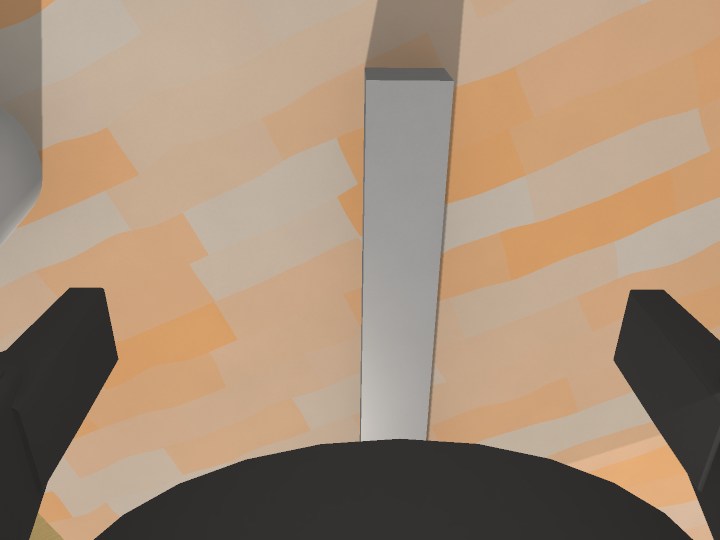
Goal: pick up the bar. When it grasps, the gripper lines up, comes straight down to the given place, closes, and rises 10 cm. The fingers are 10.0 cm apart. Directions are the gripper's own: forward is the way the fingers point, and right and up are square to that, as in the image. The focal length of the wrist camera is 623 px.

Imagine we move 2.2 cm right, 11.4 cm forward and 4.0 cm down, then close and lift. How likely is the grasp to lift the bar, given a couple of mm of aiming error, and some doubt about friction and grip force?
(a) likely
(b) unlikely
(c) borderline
a

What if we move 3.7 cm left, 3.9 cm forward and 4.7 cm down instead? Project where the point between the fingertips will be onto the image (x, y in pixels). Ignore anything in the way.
[233, 389]

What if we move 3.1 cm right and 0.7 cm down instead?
[519, 354]
